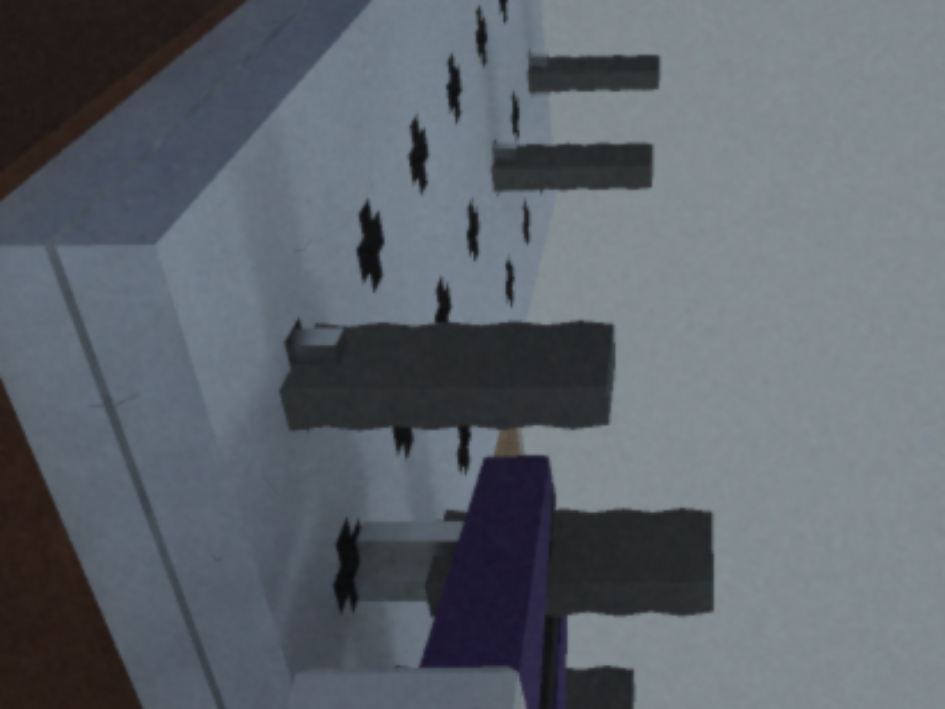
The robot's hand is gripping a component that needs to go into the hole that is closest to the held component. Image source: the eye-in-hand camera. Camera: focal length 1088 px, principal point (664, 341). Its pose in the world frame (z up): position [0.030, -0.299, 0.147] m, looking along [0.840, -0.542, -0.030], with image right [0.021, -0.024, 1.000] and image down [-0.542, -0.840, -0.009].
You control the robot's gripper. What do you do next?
It's lined up and straight, so push it straight in.
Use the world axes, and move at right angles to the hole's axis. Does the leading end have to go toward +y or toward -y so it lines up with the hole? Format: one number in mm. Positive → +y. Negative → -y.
0
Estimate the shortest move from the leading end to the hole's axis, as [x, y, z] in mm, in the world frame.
[0.0, -0.3, 0.0]
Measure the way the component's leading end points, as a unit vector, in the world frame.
[0.00, 0.00, -1.00]
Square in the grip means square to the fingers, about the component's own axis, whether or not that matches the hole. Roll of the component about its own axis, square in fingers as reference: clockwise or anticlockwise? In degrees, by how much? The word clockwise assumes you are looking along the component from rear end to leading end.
clockwise, 12 deg
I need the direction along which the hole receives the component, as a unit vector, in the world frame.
[0.00, 0.00, -1.00]
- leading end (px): (366, 561)
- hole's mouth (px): (350, 565)
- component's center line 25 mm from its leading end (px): (697, 560)
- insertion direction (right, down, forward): [-1.00, 0.01, 0.03]
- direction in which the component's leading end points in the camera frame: [-1.00, 0.01, 0.03]
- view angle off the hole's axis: 72 deg
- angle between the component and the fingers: 89 deg
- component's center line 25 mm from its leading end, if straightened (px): (697, 561)
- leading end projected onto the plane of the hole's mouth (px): (349, 561)
